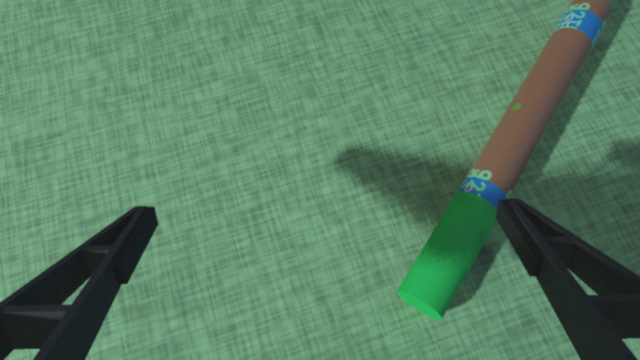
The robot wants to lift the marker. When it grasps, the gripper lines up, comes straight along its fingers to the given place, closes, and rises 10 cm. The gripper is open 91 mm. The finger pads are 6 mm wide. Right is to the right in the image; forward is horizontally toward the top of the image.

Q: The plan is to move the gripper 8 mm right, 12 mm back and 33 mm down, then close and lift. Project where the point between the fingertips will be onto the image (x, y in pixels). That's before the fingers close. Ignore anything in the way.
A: (352, 278)

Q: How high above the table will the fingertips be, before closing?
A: 11 mm

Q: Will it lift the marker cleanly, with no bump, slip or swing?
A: No

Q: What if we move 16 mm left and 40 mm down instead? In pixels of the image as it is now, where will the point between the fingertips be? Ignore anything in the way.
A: (280, 246)
